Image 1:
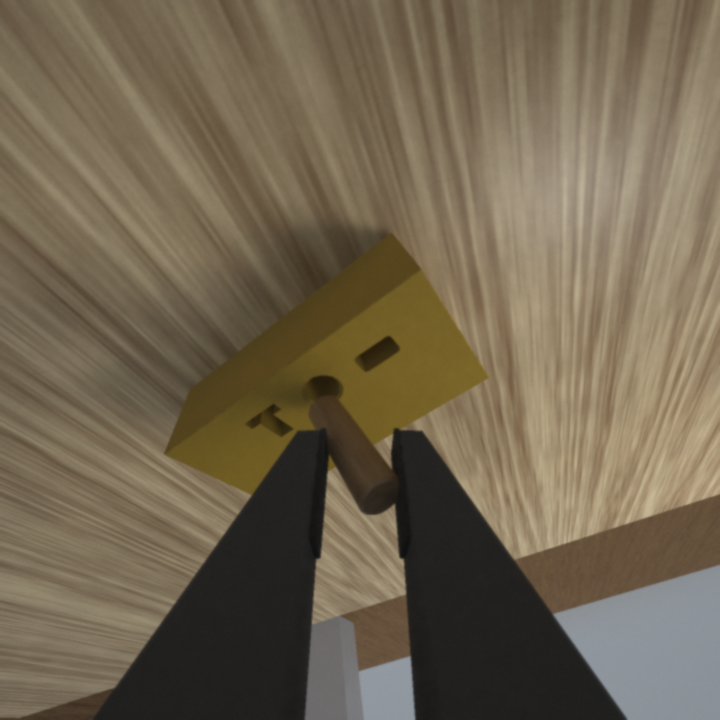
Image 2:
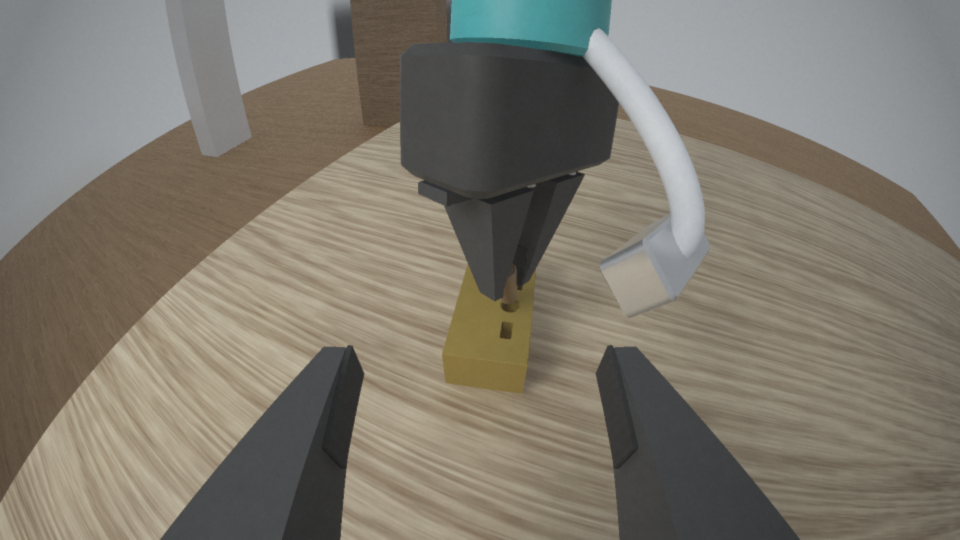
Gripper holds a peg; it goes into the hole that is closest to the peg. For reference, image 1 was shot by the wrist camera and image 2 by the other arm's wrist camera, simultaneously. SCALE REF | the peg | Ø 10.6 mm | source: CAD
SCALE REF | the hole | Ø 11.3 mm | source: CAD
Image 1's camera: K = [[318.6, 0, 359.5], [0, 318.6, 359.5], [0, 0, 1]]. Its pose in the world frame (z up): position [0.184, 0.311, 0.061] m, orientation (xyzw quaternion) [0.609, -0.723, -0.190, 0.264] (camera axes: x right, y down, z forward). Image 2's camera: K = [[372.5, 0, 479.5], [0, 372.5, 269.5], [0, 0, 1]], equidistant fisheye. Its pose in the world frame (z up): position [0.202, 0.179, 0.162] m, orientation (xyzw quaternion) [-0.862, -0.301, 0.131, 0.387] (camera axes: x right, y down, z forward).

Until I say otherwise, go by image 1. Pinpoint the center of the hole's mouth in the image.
[322, 391]

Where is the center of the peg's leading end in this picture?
[324, 409]

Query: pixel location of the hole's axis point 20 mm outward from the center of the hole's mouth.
[326, 441]

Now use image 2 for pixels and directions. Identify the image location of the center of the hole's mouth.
[510, 305]

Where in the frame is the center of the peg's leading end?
[508, 297]

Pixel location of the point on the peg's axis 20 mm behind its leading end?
[507, 282]

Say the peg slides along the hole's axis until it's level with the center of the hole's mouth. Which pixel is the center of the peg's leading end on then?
[507, 303]

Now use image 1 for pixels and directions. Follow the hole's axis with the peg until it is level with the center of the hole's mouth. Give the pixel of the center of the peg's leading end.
[323, 395]

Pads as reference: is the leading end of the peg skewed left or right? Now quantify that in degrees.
left, 26 degrees

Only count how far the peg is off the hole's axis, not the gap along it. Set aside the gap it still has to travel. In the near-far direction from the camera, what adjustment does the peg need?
Move it nearer the camera.

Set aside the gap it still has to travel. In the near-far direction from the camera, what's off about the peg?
It's too far from the camera.

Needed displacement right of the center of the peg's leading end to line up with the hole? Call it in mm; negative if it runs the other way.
-0.1

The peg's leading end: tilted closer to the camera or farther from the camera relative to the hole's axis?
farther

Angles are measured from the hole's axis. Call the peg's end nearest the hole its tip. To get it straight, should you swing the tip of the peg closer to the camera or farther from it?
closer

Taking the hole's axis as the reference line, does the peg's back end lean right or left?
right

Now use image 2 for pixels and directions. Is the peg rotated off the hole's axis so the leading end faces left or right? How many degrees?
right, 3 degrees

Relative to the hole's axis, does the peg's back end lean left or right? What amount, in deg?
left, 3 degrees
